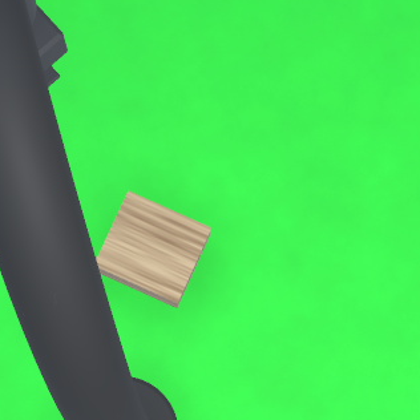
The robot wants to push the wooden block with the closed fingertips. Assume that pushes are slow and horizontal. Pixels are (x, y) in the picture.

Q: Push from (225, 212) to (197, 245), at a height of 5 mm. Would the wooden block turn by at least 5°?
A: Yes.
